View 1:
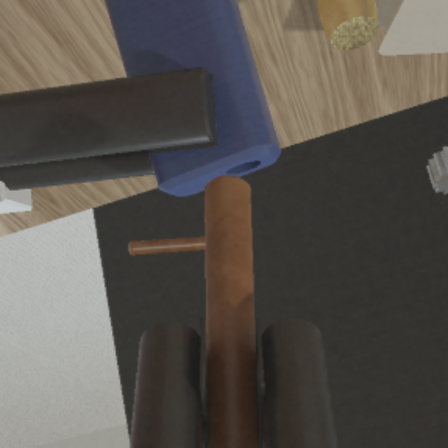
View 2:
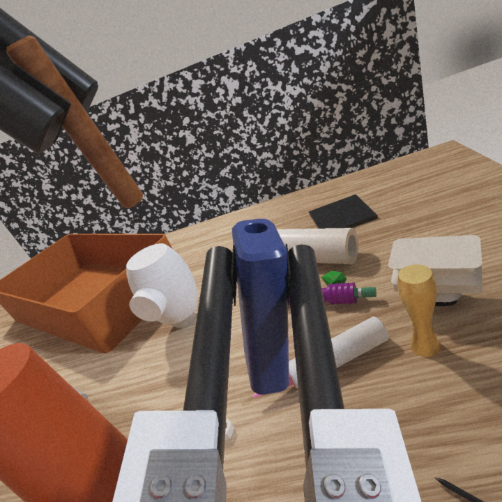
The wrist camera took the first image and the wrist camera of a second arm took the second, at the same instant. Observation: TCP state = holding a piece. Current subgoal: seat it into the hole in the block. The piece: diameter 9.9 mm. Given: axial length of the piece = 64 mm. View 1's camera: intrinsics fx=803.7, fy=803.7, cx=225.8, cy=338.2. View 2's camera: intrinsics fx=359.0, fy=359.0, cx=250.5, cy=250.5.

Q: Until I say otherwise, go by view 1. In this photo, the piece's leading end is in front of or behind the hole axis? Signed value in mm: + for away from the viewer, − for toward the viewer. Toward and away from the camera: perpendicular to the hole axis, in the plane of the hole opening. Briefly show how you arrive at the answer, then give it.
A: View 1: tip at (227, 184), hole at (243, 168)
View 2: tip at (134, 201), hole at (256, 227)
Let g be the gap along the axis, d the offset away from view 1's camera, and s the offset to the right in view 1
s ≈ -4.9 mm
In view 1 it looks 2.2 mm out along the axis: 0.97 g + 0.24 d = 2.2
In view 2 it looks -50.3 mm across the axis (right is positive): 0.99 d + 0.14 s = -50.3
Solving: g = 14.7 mm, d = -50.1 mm
Answer: -50.1
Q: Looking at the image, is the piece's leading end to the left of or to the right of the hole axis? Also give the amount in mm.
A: 4.9 mm left
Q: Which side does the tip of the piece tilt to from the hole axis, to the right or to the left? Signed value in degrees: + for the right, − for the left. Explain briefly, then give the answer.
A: Tip at (227, 184)
50 mm back along its center line: (232, 410)
If it were straight, that would be at (292, 406)
The difference has a component of 54.7 px to the left
At about 4.87 px/mm, that's 54.7 / 4.87 = 11.2 mm
Its rear end leans asin(11.2 / 50) = 13° that way, so its tip points to the right
Answer: +13
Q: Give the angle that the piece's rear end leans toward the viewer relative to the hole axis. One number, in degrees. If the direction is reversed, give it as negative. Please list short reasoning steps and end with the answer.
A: If it were straight, the piece would be seen about 77° from end-on
It's seen about 61° from end-on
Its rear end leans 77 - 61 = 16° toward the viewer, so its tip points away from the viewer
Answer: +16
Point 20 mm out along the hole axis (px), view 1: (263, 236)
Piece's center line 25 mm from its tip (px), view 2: (96, 150)
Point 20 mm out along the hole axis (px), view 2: (253, 183)
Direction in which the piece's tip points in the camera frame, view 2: [0.37, 0.70, 0.61]
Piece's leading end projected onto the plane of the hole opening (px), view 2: (141, 233)
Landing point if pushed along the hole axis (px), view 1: (208, 120)
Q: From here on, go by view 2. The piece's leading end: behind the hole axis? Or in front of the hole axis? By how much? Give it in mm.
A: 10.8 mm behind
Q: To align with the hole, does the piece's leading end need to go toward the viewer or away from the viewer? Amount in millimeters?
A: 10.8 mm toward
